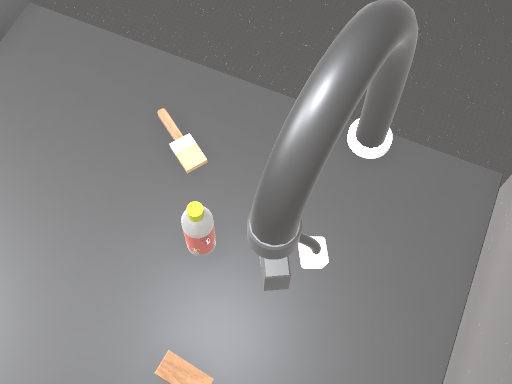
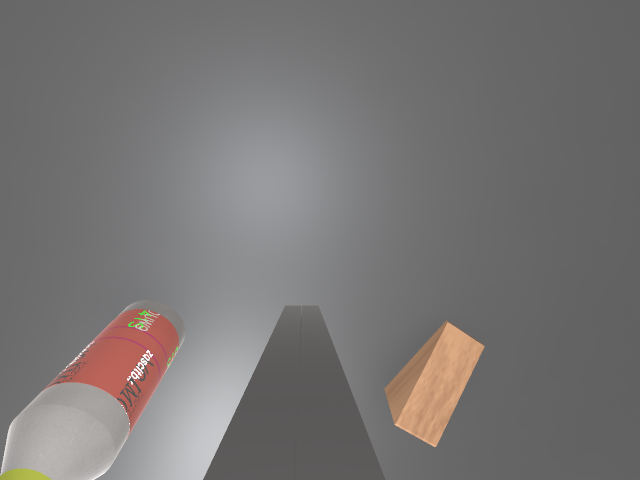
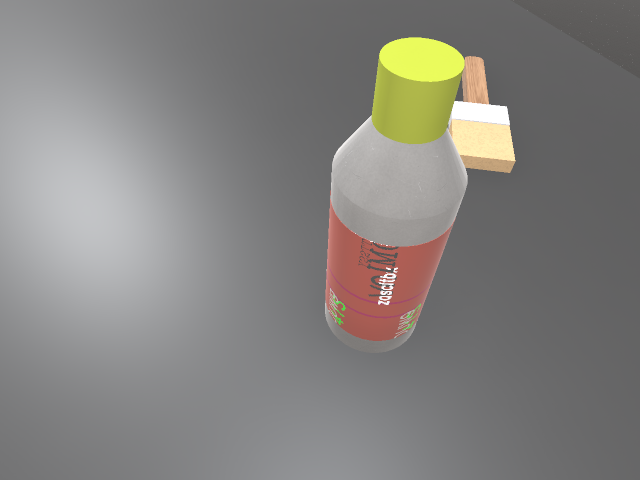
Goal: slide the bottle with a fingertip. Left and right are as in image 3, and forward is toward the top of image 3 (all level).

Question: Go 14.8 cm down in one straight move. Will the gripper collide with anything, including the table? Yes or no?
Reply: No
